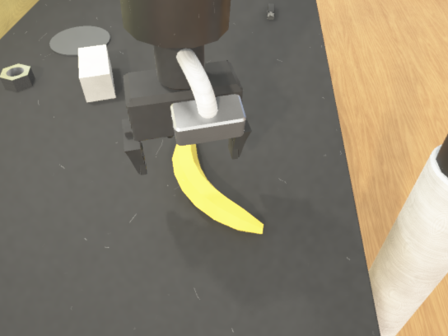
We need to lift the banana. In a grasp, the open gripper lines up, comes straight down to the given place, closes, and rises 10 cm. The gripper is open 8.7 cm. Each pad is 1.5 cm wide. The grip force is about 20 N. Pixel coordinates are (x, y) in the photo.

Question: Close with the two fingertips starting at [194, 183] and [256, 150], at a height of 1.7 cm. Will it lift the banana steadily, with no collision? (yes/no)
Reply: no
